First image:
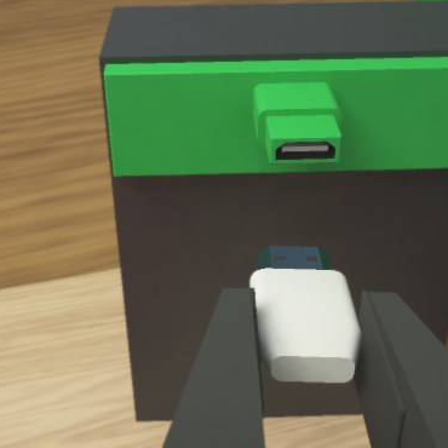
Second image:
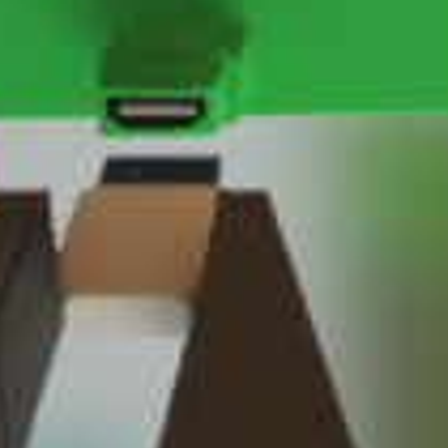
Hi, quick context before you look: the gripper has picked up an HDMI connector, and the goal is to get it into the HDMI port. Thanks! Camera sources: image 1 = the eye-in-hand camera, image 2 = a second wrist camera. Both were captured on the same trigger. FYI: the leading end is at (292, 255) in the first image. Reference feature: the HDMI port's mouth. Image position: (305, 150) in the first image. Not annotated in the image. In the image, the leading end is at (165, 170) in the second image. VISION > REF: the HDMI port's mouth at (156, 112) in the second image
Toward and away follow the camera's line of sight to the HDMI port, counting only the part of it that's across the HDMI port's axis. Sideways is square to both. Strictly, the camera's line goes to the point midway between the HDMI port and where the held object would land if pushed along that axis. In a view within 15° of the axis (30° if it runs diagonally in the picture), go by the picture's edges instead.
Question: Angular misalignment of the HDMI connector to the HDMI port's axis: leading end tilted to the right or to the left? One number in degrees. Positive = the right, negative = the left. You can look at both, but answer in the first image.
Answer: 0
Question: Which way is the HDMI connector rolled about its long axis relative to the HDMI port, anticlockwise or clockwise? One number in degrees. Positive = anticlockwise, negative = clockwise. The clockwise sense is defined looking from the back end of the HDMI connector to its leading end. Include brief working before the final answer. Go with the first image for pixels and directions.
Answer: Across its leading end, its midline runs from (258, 254) to (327, 256)
Matched to the HDMI port, that would run from (257, 255) to (327, 255)
So it's rolled about 2° clockwise
Final answer: -2
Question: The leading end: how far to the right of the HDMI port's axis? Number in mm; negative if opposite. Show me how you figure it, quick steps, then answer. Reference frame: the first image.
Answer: Leading end at (292, 255), HDMI port at (305, 150)
Gap along the axis ≈ 31.6 mm
Pushed straight in, it lands at (274, 165)
Its miss has a component of 34.0 px to the left
Scale that way ≈ 4.09 px/mm
Offset = 34.0 / 4.09 = 8.3 mm
Final answer: -8.3
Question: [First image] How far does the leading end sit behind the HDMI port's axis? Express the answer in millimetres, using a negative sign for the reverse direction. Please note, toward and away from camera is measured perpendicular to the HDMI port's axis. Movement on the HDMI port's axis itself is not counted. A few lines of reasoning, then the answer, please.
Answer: The first image: leading end at (292, 255), HDMI port at (305, 150)
The second image: leading end at (165, 170), HDMI port at (156, 112)
Let g be the gap along the axis, d the offset away from the first image's camera, and s the offset to the right in the first image
s ≈ -8.3 mm
In the first image it looks 19.6 mm out along the axis: 0.57 g + 0.82 d + 0.04 s = 19.6
In the second image it looks 5.8 mm out along the axis: 0.4 g - 0.65 d + 0.65 s = 5.8
Solving: g = 31.7 mm, d = 2.3 mm
Final answer: 2.3
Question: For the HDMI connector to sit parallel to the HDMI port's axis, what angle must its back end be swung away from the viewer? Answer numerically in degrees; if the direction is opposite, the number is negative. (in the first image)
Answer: 8
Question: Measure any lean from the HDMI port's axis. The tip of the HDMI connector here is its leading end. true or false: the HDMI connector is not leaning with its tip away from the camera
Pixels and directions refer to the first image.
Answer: false
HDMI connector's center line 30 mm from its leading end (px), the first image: (312, 368)
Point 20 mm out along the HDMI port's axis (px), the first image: (320, 202)
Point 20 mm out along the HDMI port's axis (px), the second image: (127, 165)
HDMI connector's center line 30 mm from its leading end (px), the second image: (127, 315)
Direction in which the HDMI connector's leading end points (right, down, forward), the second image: [0.00, -0.45, 0.89]
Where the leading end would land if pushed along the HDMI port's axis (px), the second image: (206, 85)
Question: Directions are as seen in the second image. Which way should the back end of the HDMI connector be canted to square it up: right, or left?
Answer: It should be canted left.
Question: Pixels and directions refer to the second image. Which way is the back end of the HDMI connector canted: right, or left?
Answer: It's canted right.
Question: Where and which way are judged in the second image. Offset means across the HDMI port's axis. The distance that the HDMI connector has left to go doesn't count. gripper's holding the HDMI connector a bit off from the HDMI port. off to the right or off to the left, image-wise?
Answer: to the right
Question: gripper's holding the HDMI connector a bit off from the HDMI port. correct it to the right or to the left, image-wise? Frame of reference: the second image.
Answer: to the left
